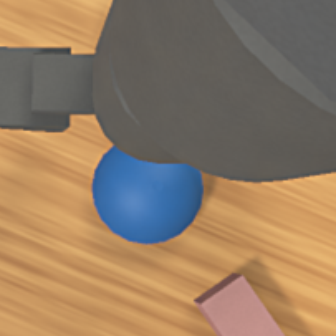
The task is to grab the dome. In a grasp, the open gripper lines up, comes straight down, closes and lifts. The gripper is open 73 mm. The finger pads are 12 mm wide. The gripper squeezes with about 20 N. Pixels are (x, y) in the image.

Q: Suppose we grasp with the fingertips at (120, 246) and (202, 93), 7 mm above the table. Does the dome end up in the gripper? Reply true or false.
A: true
